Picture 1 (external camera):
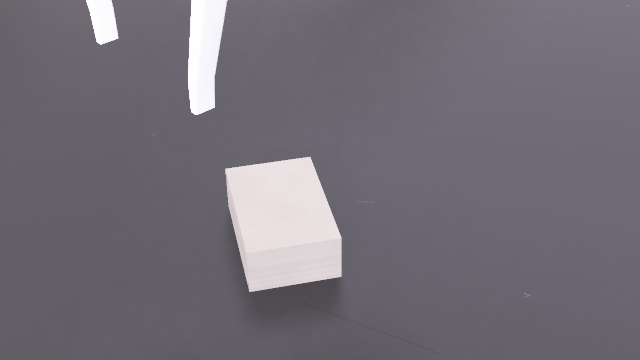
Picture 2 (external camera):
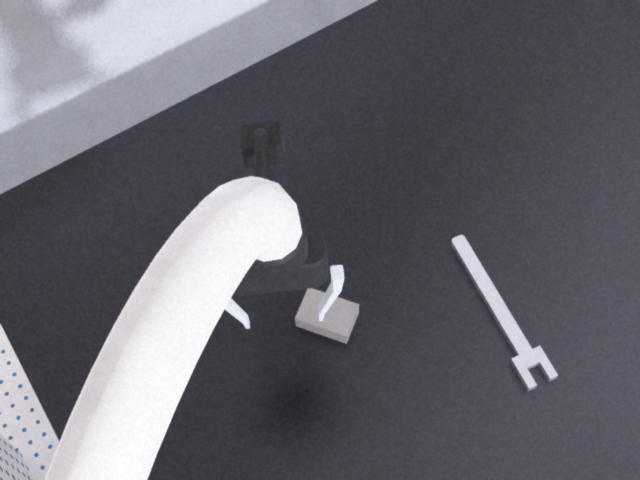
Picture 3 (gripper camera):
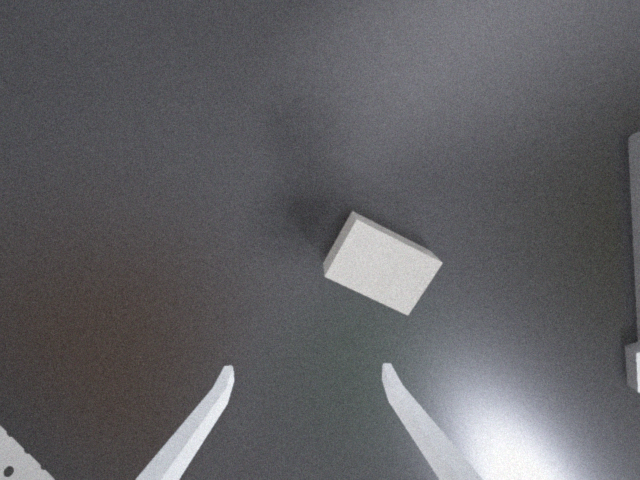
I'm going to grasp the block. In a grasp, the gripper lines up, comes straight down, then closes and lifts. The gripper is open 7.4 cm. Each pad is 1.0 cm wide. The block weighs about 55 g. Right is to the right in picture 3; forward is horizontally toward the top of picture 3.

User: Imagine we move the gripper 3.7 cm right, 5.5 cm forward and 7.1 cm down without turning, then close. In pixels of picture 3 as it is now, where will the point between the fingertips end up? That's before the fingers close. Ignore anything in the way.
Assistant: (364, 227)

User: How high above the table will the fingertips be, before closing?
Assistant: 1.0 cm

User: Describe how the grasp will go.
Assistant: It slips out as the fingers close.
